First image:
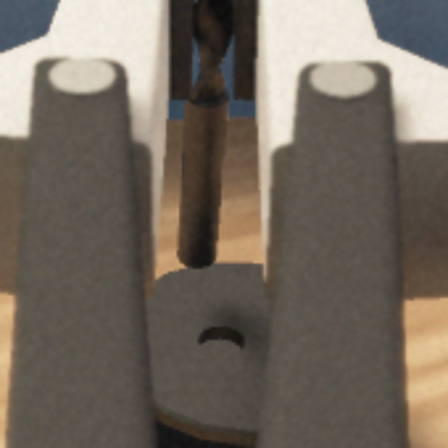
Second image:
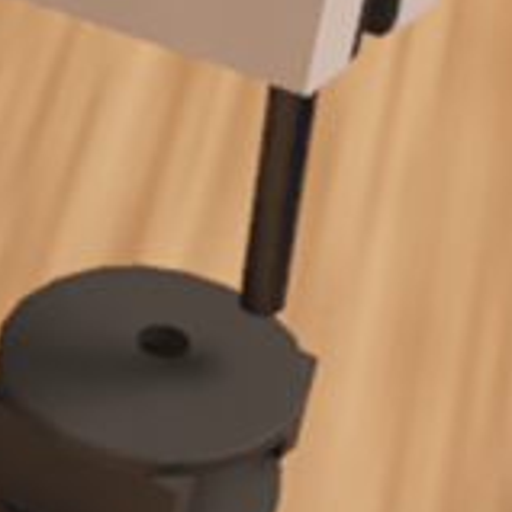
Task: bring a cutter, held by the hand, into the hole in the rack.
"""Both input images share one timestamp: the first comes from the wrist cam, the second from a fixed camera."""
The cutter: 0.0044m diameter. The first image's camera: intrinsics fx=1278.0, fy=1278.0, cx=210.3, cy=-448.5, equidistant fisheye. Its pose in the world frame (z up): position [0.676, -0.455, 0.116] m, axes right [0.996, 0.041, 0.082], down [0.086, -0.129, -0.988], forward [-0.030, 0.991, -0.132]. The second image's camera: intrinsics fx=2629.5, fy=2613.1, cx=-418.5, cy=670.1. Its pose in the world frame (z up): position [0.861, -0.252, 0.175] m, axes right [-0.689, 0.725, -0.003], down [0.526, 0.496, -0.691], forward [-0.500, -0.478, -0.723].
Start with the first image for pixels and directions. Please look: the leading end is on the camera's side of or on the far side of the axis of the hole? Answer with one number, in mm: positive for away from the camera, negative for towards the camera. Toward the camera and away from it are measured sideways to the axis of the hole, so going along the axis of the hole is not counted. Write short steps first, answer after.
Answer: The first image: leading end at (196, 258), hole at (221, 341)
The second image: leading end at (261, 307), hole at (163, 341)
Let g be the gap along the axis, d the offset away from the first image's camera, and s the offset to the right in the first image
s ≈ -3.8 mm
In the first image it looks 9.3 mm out along the axis: 0.73 g + 0.68 d + 0.01 s = 9.3
In the second image it looks 4.6 mm out along the axis: 0.79 g - 0.3 d - 0.54 s = 4.6
Solving: g = 6.0 mm, d = 7.3 mm
Answer: 7.3
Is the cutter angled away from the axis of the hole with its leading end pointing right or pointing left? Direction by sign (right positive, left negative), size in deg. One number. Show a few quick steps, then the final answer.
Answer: Leading end at (196, 258)
30 mm back along its center line: (210, 45)
If it were straight, that would be at (219, 32)
The difference has a component of 7.4 px left
At about 10.0 px/mm, that's 7.4 / 10.0 = 0.7 mm
Its top leans asin(0.7 / 30) = 1° that way, so its leading end points right
Answer: 1
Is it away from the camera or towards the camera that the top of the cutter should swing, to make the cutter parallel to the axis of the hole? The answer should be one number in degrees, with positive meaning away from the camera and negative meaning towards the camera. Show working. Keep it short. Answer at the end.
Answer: Leading end at (196, 258)
30 mm back along its center line: (210, 45)
If it were straight, that would be at (219, 32)
The difference has a component of 12.8 px towards the camera
At about 4.79 px/mm, that's 12.8 / 4.79 = 2.7 mm
Its top leans asin(2.7 / 30) = 5° that way, so its leading end points away from the camera
Answer: 5
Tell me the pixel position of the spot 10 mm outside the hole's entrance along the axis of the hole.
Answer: (229, 275)
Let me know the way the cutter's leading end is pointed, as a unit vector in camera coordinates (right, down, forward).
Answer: [-0.05, 0.97, 0.22]
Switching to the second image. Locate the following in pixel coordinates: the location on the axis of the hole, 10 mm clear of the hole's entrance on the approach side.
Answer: (180, 257)
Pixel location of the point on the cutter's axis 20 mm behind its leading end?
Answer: (289, 117)
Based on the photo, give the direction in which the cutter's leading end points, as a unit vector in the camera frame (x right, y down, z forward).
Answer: [0.05, 0.75, 0.66]
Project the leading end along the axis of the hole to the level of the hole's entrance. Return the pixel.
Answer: (249, 357)
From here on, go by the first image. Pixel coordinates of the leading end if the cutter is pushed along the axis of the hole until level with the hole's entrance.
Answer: (192, 297)
